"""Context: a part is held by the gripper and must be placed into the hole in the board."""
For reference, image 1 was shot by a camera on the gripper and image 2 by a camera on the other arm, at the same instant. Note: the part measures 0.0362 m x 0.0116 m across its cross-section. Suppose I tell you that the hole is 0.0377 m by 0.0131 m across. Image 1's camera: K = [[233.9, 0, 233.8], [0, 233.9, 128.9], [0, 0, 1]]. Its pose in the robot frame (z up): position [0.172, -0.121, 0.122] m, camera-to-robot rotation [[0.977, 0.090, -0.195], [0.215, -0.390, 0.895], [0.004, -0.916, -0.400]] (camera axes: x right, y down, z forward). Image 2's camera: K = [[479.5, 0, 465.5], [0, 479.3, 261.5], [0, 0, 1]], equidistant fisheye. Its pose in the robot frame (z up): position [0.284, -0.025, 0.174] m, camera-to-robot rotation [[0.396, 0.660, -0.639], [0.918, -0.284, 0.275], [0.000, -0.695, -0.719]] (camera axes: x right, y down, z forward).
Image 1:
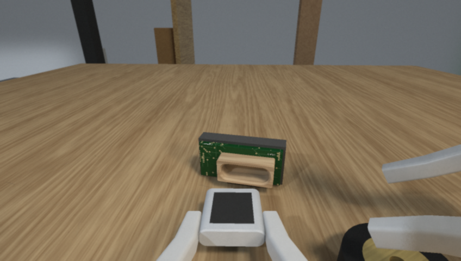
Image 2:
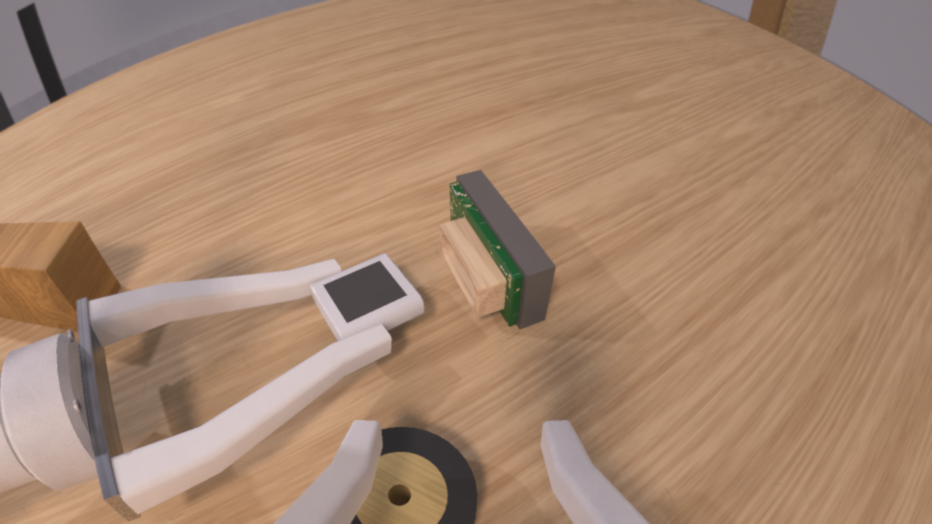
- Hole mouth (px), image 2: x=457, y=269
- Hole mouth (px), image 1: x=244, y=174
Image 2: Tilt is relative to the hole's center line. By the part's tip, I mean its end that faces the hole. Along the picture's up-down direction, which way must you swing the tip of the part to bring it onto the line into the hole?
Downward
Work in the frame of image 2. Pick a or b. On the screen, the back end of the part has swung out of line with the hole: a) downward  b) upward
a
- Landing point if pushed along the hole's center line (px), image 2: x=454, y=266
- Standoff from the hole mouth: 24.1 mm
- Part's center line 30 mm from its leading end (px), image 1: x=232, y=227
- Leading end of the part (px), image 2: x=403, y=281
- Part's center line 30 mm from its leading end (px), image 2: x=343, y=309
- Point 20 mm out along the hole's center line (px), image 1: x=239, y=190
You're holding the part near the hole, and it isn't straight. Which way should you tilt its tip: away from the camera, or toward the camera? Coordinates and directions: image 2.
toward
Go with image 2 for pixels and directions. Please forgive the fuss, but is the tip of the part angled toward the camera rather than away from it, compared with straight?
No
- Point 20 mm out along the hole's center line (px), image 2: x=415, y=282
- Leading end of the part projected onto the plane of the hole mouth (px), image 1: x=239, y=175
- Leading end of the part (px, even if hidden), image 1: x=232, y=195
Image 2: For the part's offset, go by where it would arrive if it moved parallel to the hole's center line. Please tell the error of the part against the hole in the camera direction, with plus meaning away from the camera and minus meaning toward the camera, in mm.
+3.4 mm
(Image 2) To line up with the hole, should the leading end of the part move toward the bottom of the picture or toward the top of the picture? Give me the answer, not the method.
Down
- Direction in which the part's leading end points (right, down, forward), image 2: [0.82, -0.38, 0.44]
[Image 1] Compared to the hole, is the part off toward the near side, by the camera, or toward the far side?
Toward the far side, 2.1 mm.
